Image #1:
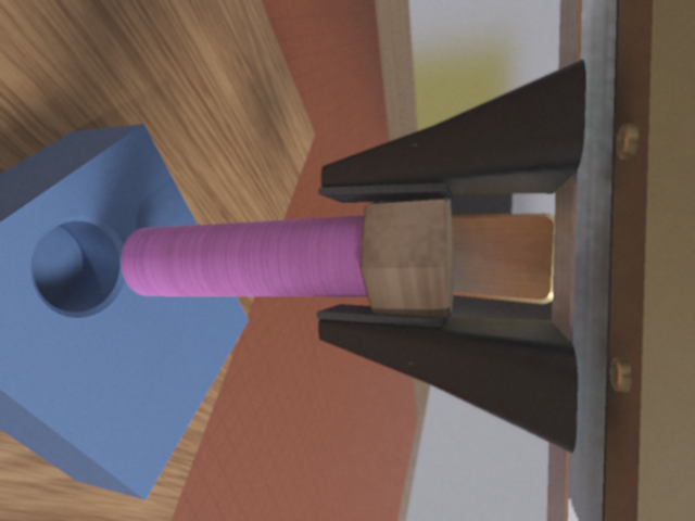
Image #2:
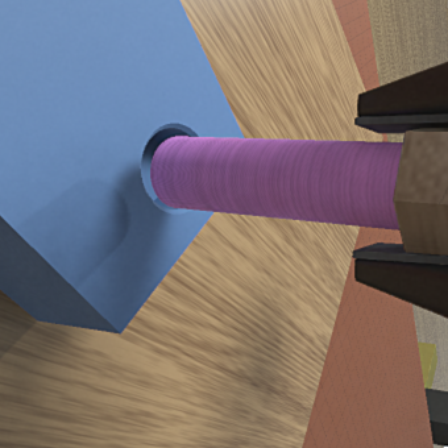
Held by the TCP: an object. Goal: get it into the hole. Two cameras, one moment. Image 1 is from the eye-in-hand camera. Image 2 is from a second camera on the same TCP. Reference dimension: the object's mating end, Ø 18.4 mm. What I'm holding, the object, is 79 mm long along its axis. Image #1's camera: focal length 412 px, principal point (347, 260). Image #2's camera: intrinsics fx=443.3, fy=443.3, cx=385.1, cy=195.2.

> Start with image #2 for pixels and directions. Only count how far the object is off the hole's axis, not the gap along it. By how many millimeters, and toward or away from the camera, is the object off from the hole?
10.4 mm toward the camera.

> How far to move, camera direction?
10.4 mm away from the camera.

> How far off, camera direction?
10.4 mm too close to the camera.

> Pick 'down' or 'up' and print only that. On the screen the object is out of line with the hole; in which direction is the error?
down

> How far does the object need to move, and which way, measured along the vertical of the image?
0.9 mm toward the top

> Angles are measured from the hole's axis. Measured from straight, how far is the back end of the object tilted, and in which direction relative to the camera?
2.4°, toward the camera

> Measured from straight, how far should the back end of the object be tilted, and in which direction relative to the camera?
2.4°, away from the camera

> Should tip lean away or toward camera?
toward

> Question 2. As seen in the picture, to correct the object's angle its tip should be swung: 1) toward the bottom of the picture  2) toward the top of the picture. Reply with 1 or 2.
1
